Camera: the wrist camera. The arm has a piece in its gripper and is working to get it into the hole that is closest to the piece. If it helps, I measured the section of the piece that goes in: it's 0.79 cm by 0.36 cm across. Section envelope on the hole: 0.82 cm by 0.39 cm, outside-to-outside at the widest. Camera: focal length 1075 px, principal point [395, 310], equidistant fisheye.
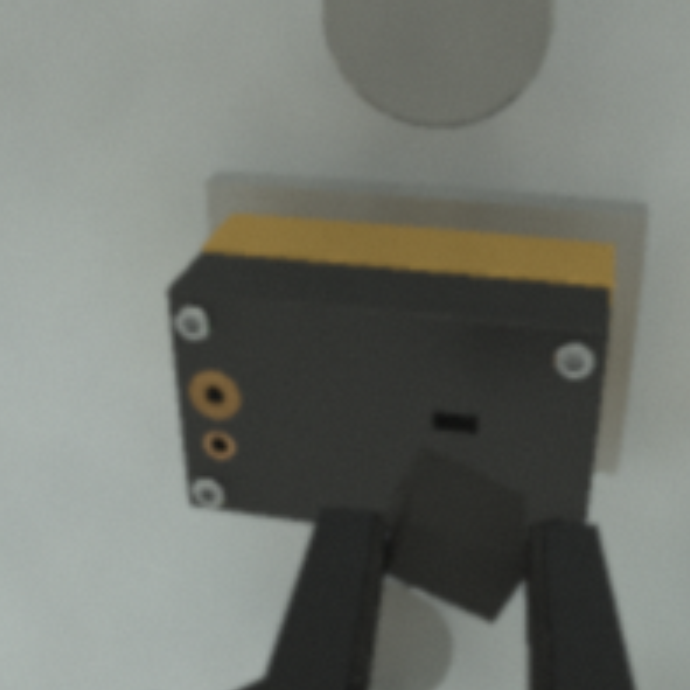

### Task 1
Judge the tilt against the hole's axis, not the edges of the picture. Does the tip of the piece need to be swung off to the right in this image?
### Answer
Yes.
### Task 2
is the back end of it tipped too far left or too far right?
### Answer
right
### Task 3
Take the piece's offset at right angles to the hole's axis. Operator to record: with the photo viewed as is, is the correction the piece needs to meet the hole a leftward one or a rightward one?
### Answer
Leftward
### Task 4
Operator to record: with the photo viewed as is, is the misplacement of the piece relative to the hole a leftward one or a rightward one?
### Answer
Rightward
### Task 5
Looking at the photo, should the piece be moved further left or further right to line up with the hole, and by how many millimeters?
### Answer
Further left, 2.7 mm
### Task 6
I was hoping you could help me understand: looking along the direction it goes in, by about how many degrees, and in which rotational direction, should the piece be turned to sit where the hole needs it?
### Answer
26° counterclockwise
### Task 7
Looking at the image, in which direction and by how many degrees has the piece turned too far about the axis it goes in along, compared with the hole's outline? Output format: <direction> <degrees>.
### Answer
clockwise 26
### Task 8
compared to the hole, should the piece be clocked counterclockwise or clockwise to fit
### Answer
counterclockwise
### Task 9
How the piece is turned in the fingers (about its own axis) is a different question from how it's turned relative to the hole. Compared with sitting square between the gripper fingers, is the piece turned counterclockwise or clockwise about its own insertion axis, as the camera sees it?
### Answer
Clockwise
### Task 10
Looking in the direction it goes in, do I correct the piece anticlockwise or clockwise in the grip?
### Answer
anticlockwise
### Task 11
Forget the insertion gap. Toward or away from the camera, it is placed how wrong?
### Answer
Too much toward the camera
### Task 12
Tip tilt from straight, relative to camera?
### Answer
8° away from the camera.
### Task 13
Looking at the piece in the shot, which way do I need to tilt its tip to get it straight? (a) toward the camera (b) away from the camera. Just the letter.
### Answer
a
